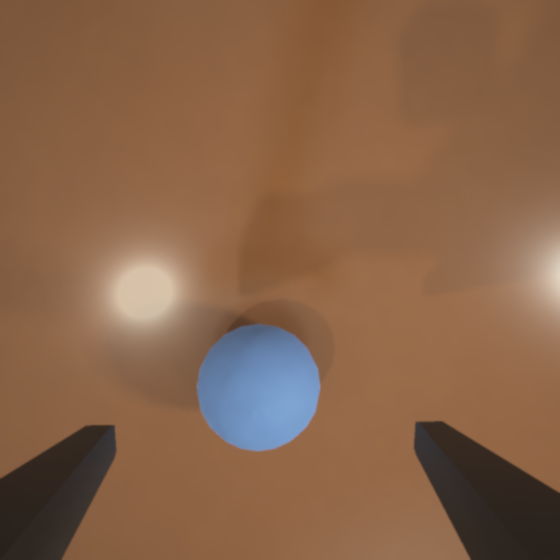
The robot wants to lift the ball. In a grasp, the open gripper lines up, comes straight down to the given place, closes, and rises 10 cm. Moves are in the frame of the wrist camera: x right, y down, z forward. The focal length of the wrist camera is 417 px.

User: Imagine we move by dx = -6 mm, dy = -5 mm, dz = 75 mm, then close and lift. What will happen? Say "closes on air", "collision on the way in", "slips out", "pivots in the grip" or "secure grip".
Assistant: secure grip

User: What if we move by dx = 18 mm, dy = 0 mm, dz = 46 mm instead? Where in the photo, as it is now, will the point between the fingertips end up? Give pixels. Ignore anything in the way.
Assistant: [320, 390]

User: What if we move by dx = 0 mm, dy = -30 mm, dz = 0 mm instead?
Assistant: [266, 322]

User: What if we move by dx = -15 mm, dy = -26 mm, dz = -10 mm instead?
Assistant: [201, 343]
